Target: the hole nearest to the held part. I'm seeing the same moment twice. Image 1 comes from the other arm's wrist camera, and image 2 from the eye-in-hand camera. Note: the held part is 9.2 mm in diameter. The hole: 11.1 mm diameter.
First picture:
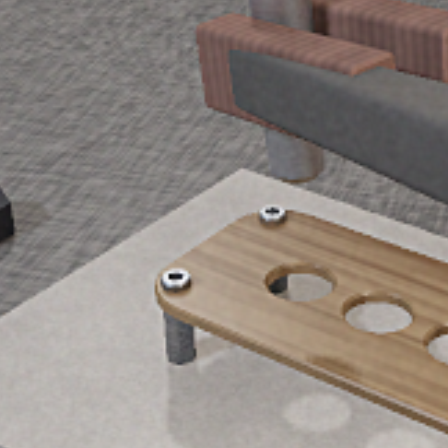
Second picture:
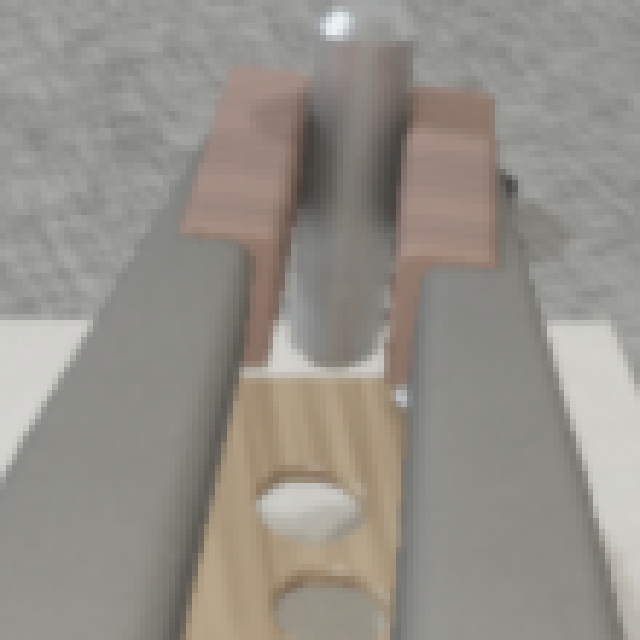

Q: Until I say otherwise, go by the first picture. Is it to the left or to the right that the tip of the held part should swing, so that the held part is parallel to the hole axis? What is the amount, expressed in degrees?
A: left, 5°
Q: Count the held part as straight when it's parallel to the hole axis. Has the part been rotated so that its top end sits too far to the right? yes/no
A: no
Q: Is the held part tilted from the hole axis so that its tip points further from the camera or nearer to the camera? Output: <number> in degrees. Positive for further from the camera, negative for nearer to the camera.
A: -4
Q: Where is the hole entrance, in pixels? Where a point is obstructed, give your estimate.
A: (300, 281)
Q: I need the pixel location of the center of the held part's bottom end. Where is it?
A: (299, 175)
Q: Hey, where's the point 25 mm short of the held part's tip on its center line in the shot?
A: (282, 21)
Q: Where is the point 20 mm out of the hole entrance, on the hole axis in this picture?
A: (300, 174)
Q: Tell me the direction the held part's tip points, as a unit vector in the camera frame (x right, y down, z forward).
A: [0.09, 0.87, 0.48]
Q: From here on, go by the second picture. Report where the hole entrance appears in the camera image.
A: (312, 503)
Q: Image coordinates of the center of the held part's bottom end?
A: (332, 352)
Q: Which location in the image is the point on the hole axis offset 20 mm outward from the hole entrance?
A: (332, 351)
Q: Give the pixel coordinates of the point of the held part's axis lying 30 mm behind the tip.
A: (362, 68)
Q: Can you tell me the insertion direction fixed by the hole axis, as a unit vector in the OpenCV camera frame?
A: [-0.10, 0.86, 0.50]
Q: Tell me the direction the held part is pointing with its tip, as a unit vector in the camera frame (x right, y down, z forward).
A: [-0.09, 0.91, 0.40]
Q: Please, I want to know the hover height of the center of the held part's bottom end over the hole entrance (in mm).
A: 20 mm
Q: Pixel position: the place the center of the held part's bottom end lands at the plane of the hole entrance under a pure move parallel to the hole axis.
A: (312, 501)
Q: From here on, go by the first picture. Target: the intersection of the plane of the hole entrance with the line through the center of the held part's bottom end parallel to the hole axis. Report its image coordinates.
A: (299, 280)
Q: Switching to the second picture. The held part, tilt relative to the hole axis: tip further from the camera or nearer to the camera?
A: nearer
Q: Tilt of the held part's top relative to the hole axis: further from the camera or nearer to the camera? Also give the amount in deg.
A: further, 6°
